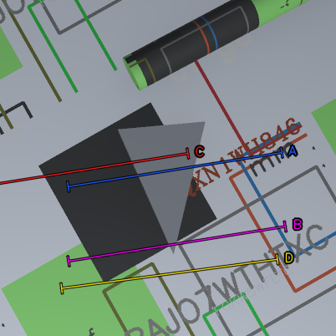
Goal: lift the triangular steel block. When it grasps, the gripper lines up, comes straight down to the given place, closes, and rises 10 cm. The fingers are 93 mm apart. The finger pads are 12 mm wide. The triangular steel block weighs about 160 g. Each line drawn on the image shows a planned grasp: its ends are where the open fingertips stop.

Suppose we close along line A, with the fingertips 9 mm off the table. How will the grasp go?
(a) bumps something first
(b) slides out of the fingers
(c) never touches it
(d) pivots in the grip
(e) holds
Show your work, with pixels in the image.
Open fingertips: (68, 186) and (281, 152)
Way in: clear.
The fingers overlap it by 14 mm from their tips.
Width at the pads: 26 mm
Once gripped, the pads press on it about 20° from head-on.
Weight: about 160 g
Center of mass: (163, 168), 1 mm horizontally from the middle of where it's gripped
The pads can hold that.
Answer: e
